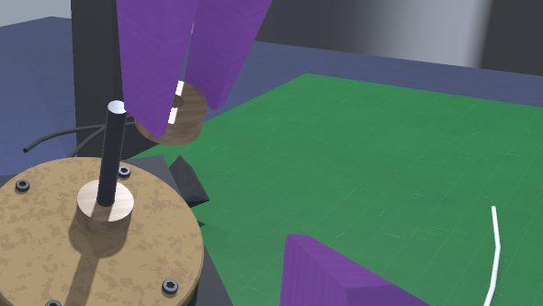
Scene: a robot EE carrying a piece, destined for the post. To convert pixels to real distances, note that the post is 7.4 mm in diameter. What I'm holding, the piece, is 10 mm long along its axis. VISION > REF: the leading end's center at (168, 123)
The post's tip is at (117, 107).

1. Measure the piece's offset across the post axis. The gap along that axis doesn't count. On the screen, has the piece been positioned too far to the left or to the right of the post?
It has been positioned too far to the right.
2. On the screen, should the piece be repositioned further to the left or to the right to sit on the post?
It should be repositioned further to the left.
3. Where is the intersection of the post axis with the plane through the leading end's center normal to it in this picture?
(119, 97)
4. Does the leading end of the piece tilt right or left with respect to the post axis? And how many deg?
0°
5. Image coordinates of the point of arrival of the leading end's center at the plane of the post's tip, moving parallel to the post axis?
(166, 132)
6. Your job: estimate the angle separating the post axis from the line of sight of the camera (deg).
51
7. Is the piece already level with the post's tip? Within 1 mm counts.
No
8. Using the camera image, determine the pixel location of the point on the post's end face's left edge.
(107, 105)
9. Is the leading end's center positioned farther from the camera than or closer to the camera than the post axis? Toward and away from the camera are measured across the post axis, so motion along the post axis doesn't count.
Closer
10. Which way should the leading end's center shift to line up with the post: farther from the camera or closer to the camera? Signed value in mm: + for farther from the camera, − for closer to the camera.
+9.4
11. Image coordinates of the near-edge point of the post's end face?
(116, 113)
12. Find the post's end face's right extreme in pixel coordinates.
(127, 108)
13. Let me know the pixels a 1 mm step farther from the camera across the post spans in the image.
1.7
